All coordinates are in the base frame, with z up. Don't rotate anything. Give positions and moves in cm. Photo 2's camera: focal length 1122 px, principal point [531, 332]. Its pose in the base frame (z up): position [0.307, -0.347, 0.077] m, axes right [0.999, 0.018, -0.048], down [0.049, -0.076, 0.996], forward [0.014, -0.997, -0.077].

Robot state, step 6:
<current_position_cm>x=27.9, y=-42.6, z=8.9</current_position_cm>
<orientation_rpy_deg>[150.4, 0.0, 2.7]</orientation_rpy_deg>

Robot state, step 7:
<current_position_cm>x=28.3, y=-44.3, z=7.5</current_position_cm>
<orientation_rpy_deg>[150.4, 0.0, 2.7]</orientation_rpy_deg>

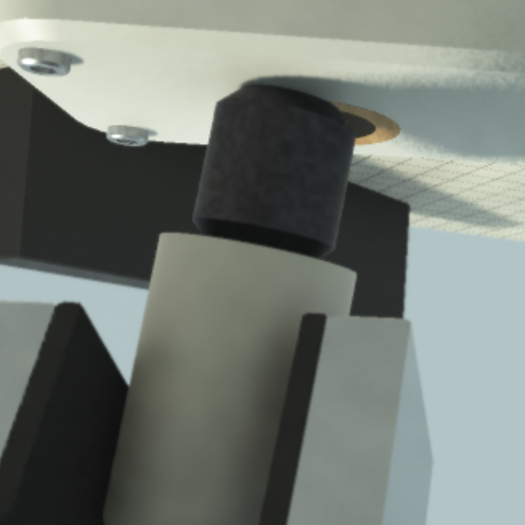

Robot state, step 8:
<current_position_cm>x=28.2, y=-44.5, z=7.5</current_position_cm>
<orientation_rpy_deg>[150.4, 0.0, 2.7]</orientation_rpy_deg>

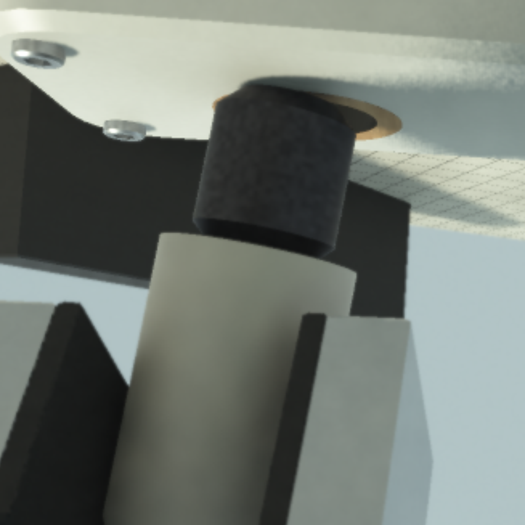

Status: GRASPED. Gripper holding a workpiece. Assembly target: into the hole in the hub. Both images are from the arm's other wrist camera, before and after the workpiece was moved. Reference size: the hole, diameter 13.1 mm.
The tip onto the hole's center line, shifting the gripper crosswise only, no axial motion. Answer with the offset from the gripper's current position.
x=0.0, y=-0.8, z=0.0
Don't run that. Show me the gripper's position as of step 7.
x=28.3, y=-44.3, z=7.5
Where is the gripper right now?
x=28.2, y=-44.5, z=7.5
